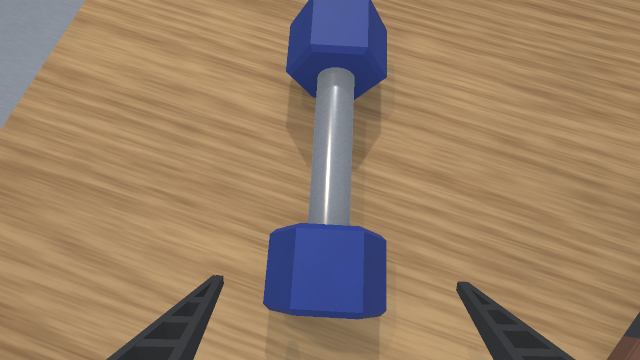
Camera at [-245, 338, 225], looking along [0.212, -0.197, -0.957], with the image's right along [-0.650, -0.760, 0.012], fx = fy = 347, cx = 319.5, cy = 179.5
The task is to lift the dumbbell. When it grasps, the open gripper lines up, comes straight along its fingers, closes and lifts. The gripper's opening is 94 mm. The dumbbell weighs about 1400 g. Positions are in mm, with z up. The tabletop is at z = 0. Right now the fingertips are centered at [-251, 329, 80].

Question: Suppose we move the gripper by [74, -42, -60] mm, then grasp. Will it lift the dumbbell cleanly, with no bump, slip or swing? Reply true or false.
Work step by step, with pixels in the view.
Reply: Open fingertips: [232, 145] and [379, 149]
Their height above the table: 20 mm
Way in: clear.
The fingers overlap it by 26 mm from their tips.
Width at the pads: 23 mm
Once gripped, the pads press on it head-on.
Weight: about 1400 g
Center of mass: [332, 150]
The pads can hold that.
Answer: true

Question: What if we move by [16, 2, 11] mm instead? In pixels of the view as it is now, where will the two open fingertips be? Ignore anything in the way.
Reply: [186, 249] and [433, 255]

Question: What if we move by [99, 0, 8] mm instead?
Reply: [85, 101] and [299, 107]

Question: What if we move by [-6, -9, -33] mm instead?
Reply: [262, 278] and [451, 282]

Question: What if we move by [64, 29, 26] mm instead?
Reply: [31, 190] and [296, 197]
